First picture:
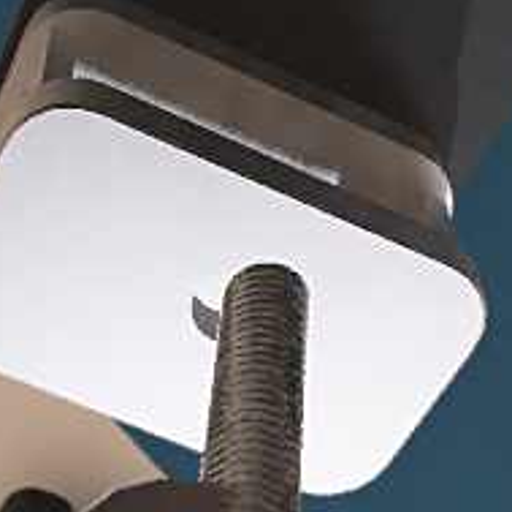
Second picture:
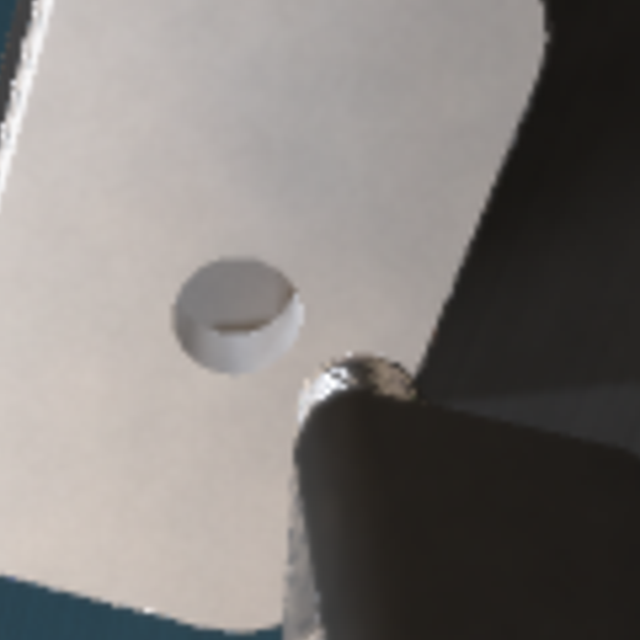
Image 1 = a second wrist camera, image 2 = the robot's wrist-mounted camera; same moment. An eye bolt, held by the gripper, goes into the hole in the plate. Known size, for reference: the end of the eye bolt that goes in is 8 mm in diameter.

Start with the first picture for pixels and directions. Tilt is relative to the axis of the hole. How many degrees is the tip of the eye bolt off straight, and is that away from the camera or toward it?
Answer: 2°, toward the camera
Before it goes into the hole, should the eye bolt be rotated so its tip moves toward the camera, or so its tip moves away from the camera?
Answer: It should be rotated so its tip moves away from the camera.
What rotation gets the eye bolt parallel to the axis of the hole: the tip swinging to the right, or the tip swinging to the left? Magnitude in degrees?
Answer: left, 5 deg
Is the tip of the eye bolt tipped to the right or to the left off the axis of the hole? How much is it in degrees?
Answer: right, 5 deg
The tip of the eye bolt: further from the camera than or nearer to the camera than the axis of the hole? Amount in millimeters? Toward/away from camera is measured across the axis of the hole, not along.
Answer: nearer, 6.9 mm
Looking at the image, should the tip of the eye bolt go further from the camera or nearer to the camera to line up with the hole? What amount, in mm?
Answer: further, 6.9 mm
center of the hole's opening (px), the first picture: (233, 307)
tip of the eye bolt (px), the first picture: (266, 298)
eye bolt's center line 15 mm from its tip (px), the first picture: (257, 398)
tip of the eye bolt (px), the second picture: (361, 411)
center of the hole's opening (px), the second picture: (236, 317)
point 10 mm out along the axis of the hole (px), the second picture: (238, 387)
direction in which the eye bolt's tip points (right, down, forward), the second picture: [0.14, -0.50, 0.85]
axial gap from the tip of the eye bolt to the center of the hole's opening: 10.8 mm
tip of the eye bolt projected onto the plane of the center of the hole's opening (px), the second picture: (351, 334)
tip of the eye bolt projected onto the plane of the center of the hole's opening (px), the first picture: (261, 240)
